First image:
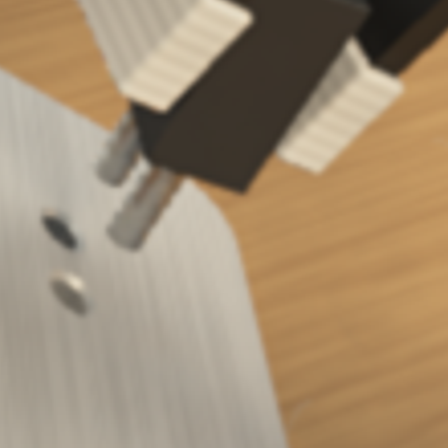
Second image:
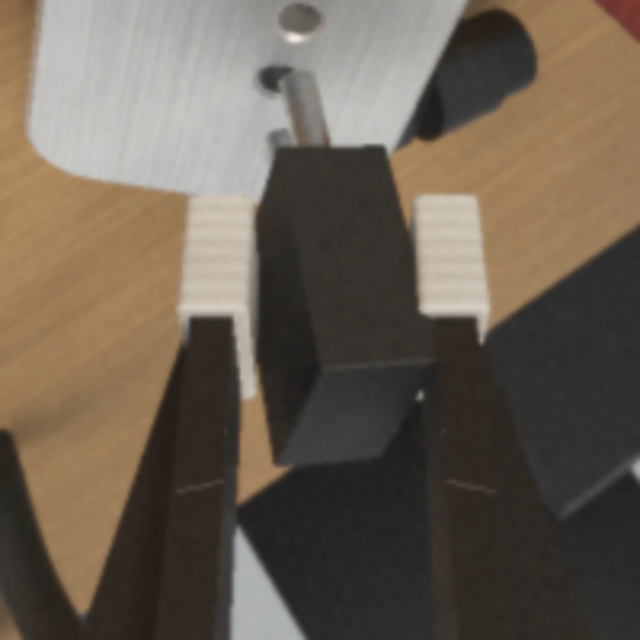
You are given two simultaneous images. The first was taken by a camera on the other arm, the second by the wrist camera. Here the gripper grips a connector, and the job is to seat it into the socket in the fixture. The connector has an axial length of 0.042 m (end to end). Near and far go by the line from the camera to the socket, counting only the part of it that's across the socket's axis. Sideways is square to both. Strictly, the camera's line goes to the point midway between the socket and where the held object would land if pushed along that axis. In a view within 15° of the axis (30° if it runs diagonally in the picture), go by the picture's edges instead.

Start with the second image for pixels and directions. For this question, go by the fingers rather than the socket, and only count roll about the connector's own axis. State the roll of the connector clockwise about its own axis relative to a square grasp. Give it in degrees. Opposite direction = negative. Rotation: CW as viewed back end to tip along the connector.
12.7

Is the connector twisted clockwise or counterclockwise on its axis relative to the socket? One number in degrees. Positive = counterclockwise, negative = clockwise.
2.2

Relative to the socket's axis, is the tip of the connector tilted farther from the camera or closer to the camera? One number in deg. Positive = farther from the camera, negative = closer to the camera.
-3.0

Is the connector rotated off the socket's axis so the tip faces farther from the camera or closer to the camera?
closer

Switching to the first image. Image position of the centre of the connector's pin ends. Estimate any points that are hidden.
(116, 205)

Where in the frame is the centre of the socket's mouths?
(67, 260)

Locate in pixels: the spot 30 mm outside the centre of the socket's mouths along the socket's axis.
(226, 96)

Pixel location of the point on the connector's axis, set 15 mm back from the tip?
(175, 112)

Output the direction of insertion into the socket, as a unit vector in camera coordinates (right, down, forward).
[-0.60, 0.68, 0.43]

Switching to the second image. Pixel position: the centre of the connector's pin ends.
(288, 111)

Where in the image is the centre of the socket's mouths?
(288, 53)

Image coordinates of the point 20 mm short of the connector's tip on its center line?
(316, 242)

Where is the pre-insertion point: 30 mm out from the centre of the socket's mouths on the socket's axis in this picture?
(284, 237)

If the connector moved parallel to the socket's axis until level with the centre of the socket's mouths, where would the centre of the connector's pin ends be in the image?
(290, 55)

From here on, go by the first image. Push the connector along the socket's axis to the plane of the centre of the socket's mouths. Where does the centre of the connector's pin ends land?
(65, 257)

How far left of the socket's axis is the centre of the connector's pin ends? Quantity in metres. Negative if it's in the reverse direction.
0.0004
